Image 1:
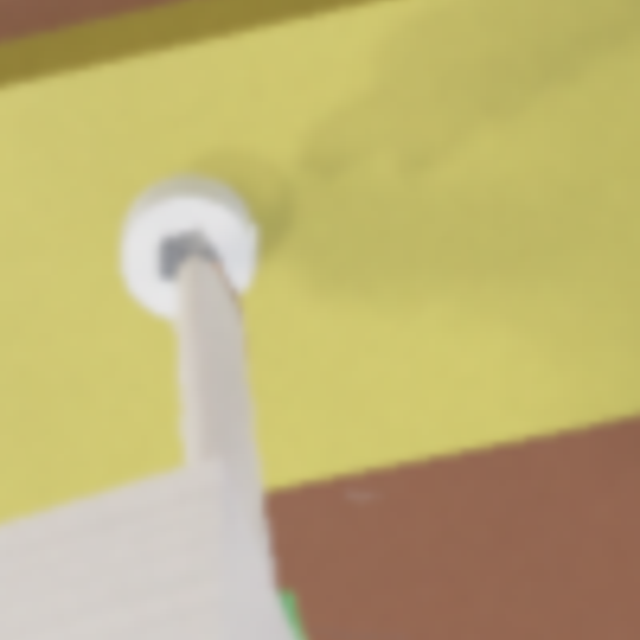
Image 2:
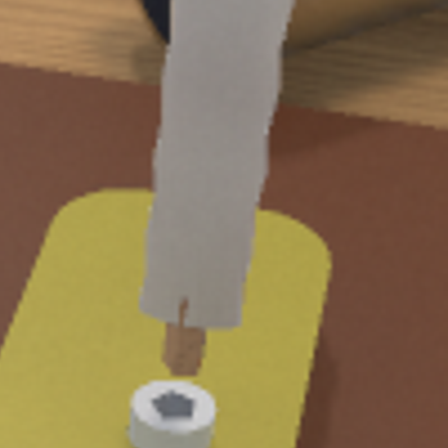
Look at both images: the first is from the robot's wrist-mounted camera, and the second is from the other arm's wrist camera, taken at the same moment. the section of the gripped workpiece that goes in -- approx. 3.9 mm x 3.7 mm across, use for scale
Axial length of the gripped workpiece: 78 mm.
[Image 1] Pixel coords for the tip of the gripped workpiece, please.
[206, 289]
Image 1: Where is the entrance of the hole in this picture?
[187, 259]
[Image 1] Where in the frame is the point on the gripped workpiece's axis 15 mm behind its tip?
[217, 404]
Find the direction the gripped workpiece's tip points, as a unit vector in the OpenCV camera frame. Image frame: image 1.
[-0.04, -0.57, 0.82]
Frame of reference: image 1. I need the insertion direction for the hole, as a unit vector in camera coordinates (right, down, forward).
[0.01, -0.56, 0.83]
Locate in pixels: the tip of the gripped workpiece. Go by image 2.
[183, 364]
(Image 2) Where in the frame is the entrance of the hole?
[174, 405]
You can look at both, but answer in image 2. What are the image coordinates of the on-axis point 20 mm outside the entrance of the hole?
[202, 229]
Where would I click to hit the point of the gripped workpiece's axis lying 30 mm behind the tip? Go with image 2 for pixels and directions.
[220, 81]
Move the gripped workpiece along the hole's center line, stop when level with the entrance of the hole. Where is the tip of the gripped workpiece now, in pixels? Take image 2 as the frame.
[175, 413]
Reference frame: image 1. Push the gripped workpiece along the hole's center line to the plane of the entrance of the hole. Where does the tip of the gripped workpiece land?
[206, 250]
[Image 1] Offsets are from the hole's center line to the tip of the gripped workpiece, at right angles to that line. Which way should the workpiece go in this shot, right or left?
It should go left.
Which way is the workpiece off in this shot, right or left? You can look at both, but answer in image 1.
It's off to the right.
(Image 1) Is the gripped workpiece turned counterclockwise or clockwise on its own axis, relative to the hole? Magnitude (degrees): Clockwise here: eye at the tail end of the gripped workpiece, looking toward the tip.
Clockwise, 1°
